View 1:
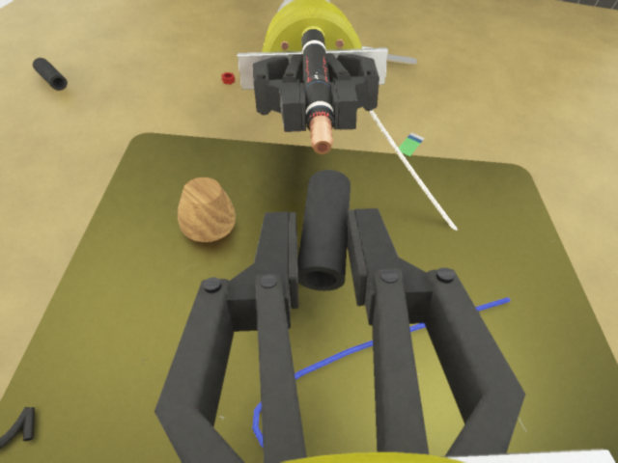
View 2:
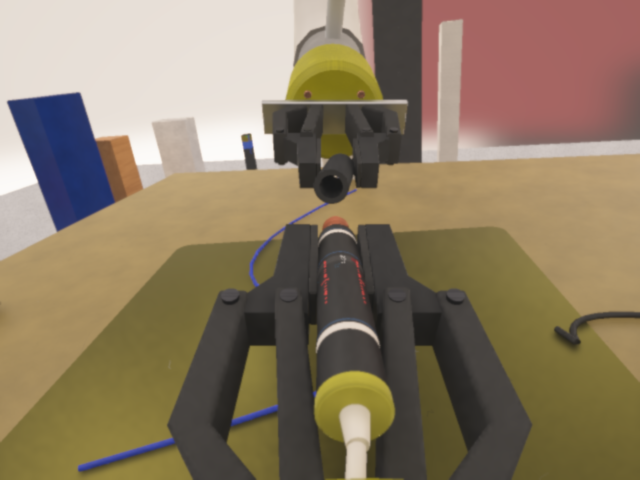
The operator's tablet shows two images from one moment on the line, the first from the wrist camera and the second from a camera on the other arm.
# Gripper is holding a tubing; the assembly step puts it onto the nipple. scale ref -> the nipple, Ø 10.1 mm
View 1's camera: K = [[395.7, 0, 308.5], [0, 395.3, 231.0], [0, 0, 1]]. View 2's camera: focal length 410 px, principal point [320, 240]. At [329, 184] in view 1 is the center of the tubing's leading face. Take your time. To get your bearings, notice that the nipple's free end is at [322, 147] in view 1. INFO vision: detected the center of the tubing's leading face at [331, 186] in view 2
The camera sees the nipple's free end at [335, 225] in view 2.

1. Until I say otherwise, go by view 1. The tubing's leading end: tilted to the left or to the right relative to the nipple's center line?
Right

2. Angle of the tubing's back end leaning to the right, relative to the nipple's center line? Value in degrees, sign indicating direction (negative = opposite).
-8

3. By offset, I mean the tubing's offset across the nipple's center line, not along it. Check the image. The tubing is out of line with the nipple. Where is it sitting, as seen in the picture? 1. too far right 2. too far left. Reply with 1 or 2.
1

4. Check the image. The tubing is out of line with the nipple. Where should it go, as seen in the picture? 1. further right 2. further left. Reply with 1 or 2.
2

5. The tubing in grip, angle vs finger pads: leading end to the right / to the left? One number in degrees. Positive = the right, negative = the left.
8

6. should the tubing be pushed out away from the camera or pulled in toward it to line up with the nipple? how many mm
pushed out away from the camera, 7.7 mm
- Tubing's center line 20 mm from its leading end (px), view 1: [325, 226]
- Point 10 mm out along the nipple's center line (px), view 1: [323, 163]
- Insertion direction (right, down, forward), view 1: [-0.04, -0.80, 0.59]
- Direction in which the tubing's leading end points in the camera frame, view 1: [0.10, -0.81, 0.58]
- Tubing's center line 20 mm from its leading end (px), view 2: [336, 177]
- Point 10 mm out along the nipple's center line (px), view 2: [334, 217]
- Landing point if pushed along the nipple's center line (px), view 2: [333, 206]
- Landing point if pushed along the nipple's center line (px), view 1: [324, 133]

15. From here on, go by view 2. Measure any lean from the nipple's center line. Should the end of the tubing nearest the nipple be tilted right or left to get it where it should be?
right

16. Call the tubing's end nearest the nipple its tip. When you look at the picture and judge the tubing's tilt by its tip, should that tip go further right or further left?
The tip should go further right.
